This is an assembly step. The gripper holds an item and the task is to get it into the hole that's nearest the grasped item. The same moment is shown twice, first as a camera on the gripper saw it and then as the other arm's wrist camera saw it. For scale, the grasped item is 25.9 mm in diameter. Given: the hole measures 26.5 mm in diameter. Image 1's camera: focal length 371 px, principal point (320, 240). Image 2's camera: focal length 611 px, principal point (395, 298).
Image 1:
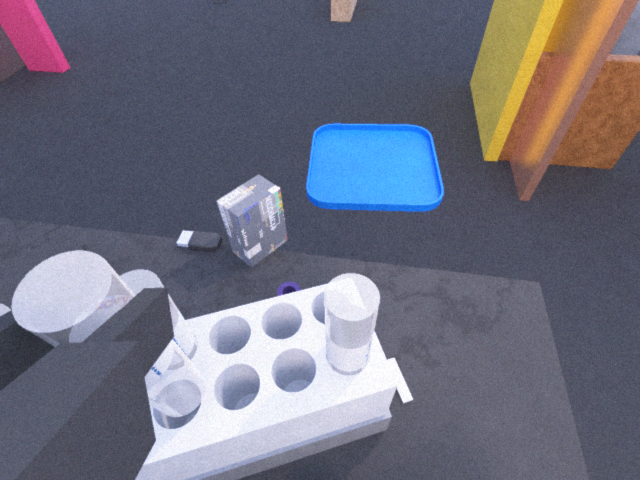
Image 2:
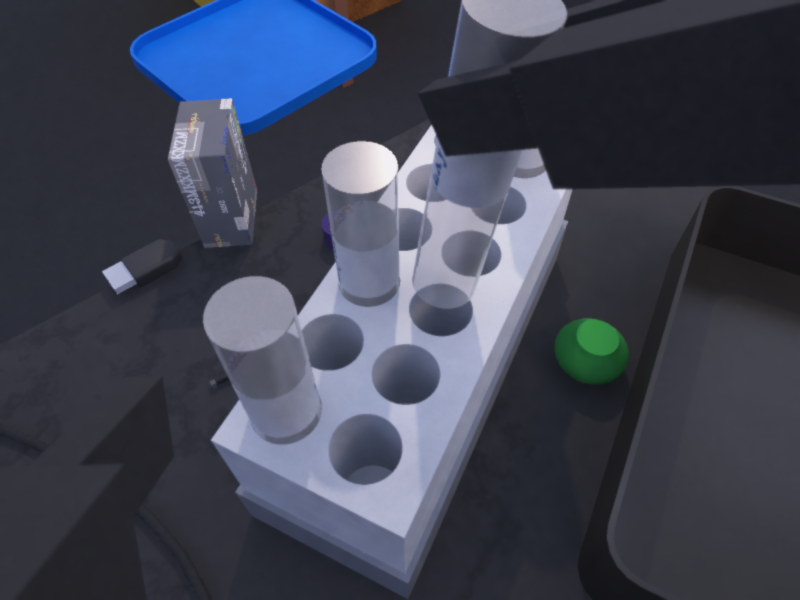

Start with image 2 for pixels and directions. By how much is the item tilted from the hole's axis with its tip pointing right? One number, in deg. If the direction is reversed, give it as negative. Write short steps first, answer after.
Tip at (443, 283)
50 mm back along its center line: (465, 197)
If it were straight, that would be at (450, 193)
The difference has a component of 15.1 px right
At about 2.98 px/mm, that's 15.1 / 2.98 = 5.1 mm
Its tail end leans asin(5.1 / 50) = 6° that way, so its tip points left
Answer: -6
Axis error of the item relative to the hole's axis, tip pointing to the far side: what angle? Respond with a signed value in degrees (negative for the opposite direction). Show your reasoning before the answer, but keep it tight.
If it were straight, the item would be seen about 37° from end-on
It's seen about 37° from end-on
Its tail end leans 37 - 37 = 0°
Answer: 0
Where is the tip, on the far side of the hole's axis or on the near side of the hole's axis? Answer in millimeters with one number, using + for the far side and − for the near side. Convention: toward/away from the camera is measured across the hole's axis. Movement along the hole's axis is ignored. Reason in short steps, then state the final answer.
Image 2: tip at (443, 283), hole at (440, 309)
Image 1: tip at (181, 391), hole at (177, 403)
Let g be the gap along the axis, d the offset away from image 2's camera, and s the offset to the right in image 2
s ≈ 0.3 mm
In image 2 it looks 10.6 mm out along the axis: 0.57 g + 0.82 d = 10.6
In image 1 it looks -5.3 mm across the axis (down is positive): -0.96 d + 0.28 s = -5.3
Solving: g = 10.5 mm, d = 5.6 mm
Answer: 5.6
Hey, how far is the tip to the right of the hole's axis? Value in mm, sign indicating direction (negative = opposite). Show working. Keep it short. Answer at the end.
Tip at (443, 283), hole at (440, 309)
Gap along the axis ≈ 10.4 mm
Pushed straight in, it lands at (442, 298)
Its miss has a component of 0.8 px right
Scale that way ≈ 2.42 px/mm
Offset = 0.8 / 2.42 = 0.3 mm
Answer: 0.3
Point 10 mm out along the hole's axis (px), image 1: (171, 397)
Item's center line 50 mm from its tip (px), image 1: (148, 362)
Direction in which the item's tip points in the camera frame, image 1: [-0.02, 0.58, 0.82]
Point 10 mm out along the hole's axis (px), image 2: (441, 294)
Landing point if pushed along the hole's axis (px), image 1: (187, 397)
